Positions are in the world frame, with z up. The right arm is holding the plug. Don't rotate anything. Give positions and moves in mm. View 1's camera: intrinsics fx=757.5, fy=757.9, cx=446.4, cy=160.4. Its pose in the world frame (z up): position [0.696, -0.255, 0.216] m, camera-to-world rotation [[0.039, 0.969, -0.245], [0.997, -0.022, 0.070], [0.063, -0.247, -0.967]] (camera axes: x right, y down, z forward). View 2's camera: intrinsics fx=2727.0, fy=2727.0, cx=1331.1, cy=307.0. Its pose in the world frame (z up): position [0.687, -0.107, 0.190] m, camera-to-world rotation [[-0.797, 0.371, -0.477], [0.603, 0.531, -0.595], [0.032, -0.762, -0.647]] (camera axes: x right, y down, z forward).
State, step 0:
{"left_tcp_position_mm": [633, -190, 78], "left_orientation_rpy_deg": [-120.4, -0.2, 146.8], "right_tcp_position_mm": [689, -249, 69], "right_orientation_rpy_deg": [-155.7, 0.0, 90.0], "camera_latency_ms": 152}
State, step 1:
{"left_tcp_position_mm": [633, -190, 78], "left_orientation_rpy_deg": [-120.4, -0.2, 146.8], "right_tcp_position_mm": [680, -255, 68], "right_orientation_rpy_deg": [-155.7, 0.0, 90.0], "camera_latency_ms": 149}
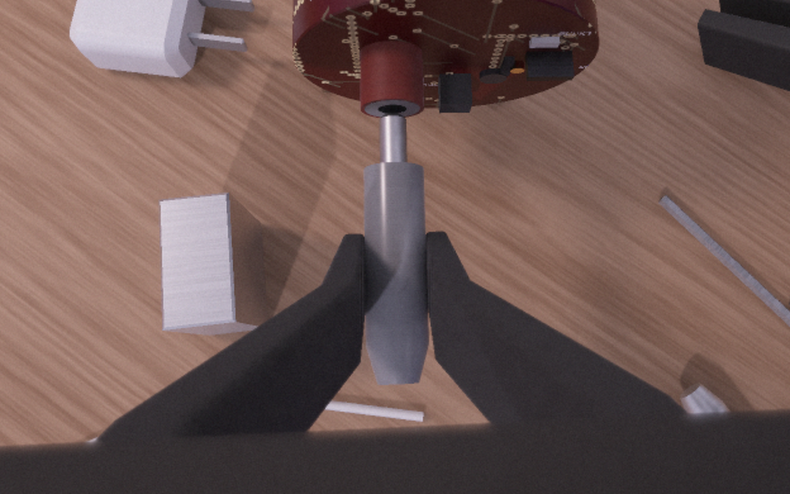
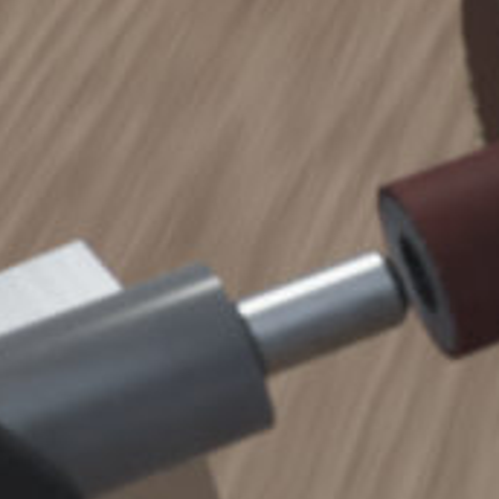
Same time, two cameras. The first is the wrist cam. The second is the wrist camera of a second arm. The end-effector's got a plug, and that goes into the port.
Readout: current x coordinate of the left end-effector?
633
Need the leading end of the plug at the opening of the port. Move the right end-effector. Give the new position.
[679, -255, 68]
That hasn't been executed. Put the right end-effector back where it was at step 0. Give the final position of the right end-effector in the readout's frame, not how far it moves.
[689, -249, 69]
